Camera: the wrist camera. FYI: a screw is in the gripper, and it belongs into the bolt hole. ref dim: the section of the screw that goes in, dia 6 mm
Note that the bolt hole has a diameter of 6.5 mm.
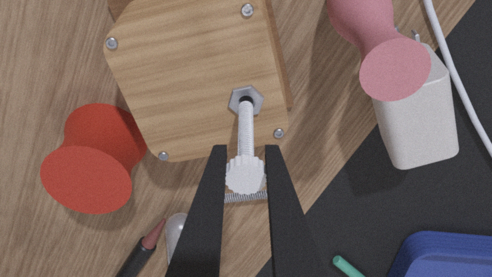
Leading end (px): [245, 106]
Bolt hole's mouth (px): [246, 102]
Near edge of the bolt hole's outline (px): [246, 96]
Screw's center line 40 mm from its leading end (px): [245, 171]
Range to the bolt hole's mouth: 18.9 cm
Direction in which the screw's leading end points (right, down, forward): [0.00, -0.62, 0.79]
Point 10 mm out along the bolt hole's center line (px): [245, 115]
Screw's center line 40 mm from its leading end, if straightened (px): [244, 167]
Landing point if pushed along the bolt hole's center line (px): [246, 101]
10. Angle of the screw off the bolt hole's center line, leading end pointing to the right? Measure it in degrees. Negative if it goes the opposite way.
-0.7
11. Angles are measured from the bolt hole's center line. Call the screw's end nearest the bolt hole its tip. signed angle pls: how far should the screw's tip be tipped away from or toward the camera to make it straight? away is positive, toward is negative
+2.2°
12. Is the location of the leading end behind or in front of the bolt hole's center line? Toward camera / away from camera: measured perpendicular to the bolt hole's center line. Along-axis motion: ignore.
In front
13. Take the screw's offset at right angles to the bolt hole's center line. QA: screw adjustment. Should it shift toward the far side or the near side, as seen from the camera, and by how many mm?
Far side, 1 mm
